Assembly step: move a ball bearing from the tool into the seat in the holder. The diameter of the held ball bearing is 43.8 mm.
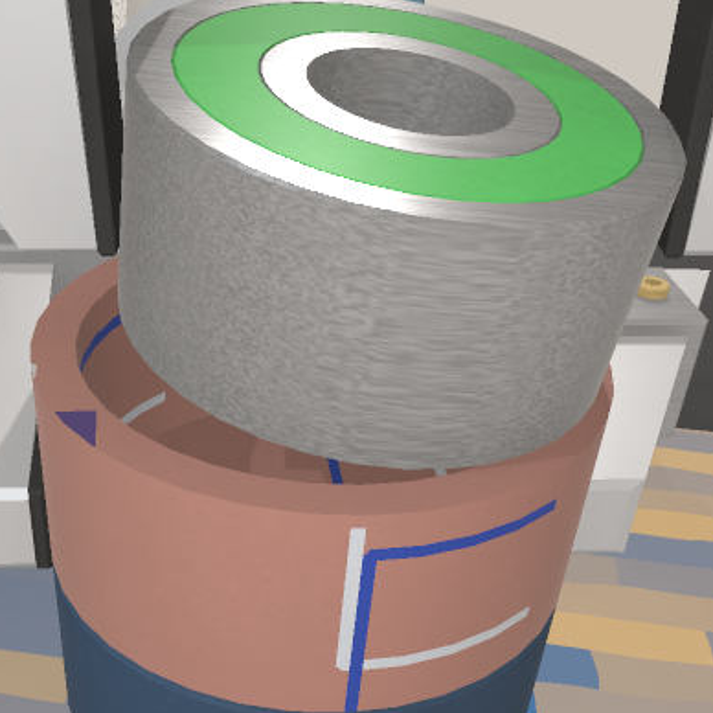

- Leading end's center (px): (363, 315)
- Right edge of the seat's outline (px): (567, 364)
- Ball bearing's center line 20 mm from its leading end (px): (411, 89)
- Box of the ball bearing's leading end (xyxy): [119, 200, 599, 468]
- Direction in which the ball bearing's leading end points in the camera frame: [-0.15, 0.70, 0.70]
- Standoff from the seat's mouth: 2.6 mm
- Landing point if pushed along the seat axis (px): (360, 342)
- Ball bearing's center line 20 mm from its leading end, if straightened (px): (387, 81)

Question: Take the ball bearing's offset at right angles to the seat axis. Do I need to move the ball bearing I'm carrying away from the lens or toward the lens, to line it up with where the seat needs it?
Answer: I need to move it toward the lens.

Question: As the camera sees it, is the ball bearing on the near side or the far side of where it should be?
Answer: the far side

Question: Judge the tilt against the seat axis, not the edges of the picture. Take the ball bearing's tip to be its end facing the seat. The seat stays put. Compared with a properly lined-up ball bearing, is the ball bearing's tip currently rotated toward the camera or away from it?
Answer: The tip is rotated 4° away from the camera.

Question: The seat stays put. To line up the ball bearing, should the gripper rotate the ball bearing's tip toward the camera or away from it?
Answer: Rotate the tip 4° toward the camera.

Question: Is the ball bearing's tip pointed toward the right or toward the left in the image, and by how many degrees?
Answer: Toward the left, 5°

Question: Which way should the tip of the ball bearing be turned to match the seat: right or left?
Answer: Right
